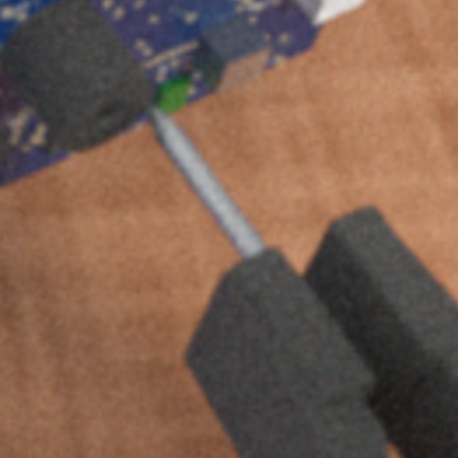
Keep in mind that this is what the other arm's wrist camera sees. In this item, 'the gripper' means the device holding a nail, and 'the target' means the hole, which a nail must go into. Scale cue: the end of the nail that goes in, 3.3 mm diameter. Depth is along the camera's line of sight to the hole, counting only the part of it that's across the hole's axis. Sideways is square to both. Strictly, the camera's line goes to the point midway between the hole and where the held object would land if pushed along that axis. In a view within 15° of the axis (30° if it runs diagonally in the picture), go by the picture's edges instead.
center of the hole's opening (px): [107, 116]
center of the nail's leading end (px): [143, 101]
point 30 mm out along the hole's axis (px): [257, 313]
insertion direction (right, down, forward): [-0.48, -0.71, 0.52]
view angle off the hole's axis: 67°
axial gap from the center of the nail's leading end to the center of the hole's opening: 0.2 mm
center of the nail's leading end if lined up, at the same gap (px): [108, 117]
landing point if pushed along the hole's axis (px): [143, 100]

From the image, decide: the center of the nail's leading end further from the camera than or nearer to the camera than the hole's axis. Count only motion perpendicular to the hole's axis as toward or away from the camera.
further

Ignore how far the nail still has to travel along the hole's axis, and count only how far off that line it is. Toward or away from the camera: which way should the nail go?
Toward the camera
